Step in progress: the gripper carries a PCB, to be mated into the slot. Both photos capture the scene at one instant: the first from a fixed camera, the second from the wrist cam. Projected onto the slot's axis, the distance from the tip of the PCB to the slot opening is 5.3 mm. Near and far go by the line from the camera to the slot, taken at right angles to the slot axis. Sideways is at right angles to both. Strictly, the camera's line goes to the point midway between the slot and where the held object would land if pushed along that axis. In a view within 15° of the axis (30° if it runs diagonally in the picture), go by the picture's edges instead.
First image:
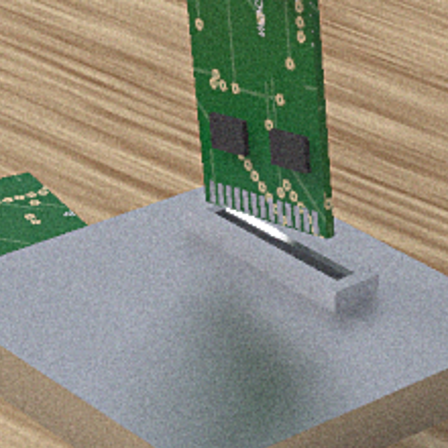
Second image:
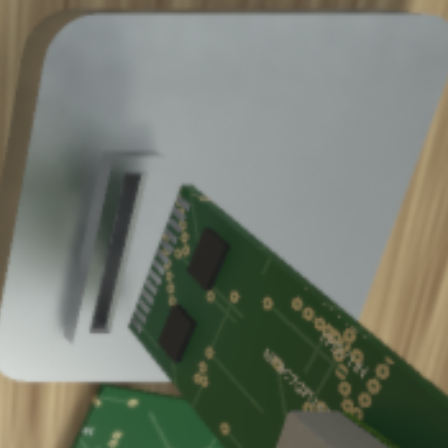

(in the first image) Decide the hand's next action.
Tilt the PCB's back end 6.3 deg right and 7.3 deg to the near side, pivoting on its tip. Move the PCB 1.8 mm right and 3.6 mm to the far side. Then guide it straight in.
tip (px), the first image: [268, 219]
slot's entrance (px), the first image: [279, 240]
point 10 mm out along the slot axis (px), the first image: [281, 181]
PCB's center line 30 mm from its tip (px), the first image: [252, 25]
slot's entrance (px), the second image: [117, 255]
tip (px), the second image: [157, 259]
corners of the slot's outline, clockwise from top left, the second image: [128, 175], [143, 175], [107, 329], [93, 329]
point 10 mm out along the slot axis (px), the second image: [148, 277]
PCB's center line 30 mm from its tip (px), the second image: [266, 372]
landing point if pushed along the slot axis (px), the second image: [140, 247]
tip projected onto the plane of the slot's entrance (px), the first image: [267, 250]
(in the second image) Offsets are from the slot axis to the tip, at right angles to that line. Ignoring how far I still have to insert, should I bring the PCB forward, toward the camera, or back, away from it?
I should bring it forward.
